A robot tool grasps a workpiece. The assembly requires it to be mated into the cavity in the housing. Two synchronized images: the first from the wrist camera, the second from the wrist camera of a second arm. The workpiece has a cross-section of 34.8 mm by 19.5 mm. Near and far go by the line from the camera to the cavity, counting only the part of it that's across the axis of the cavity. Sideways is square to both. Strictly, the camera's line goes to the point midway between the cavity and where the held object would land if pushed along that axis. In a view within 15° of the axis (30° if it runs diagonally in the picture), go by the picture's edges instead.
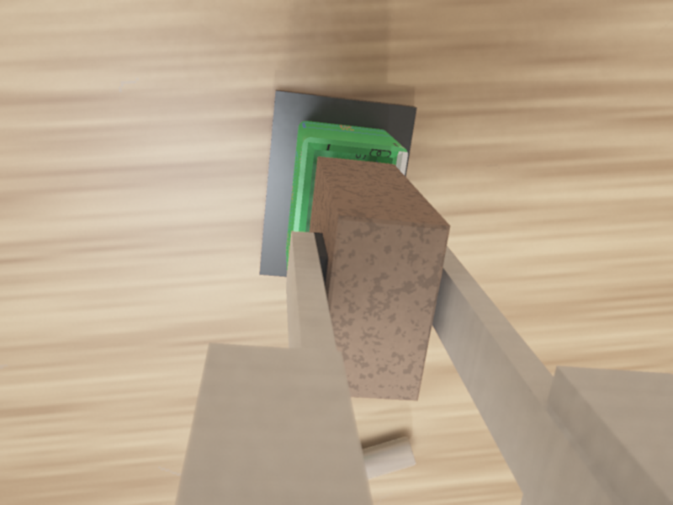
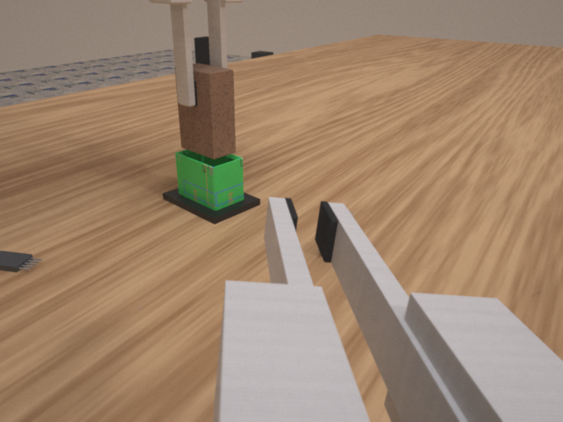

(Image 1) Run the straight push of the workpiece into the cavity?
Yes. It's lined up and straight, so slide it straight in.
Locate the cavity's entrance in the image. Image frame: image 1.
(346, 222)
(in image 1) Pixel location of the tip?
(347, 226)
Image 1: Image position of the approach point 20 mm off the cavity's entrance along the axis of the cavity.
(355, 246)
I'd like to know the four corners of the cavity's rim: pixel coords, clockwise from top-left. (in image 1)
(314, 150), (394, 159), (374, 287), (300, 281)
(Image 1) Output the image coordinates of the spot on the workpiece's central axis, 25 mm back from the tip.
(359, 258)
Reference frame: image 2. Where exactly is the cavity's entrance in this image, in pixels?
(208, 155)
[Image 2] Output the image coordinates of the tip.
(208, 150)
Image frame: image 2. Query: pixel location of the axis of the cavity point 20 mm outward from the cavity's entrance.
(207, 127)
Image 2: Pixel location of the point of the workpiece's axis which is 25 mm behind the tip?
(206, 114)
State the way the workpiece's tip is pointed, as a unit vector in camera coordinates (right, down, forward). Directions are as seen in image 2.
[-0.01, 0.90, 0.44]
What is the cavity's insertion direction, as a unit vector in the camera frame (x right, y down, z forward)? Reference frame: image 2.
[-0.01, 0.90, 0.44]
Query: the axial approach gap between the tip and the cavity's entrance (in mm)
3.6 mm
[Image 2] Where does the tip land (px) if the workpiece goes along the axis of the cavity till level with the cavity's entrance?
(208, 155)
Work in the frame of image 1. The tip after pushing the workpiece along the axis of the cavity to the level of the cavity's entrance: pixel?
(345, 222)
